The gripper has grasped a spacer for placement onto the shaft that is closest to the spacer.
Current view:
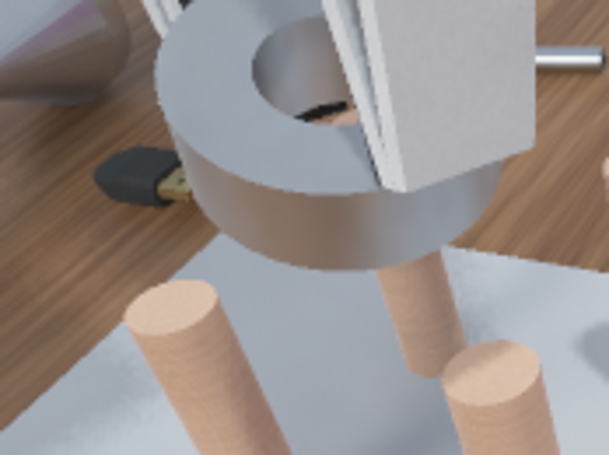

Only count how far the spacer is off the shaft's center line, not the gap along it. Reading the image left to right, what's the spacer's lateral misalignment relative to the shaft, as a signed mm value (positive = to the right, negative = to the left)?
-8.8 mm
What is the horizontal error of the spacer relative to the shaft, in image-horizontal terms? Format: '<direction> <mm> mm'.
left 8.8 mm
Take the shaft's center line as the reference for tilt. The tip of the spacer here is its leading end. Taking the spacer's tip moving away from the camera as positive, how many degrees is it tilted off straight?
18°
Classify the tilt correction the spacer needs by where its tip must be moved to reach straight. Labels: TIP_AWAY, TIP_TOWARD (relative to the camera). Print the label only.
TIP_TOWARD
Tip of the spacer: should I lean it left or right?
Right.
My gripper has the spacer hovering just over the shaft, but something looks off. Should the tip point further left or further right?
Further right.
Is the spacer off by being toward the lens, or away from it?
Away from the lens, 7.4 mm.
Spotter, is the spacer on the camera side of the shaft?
No
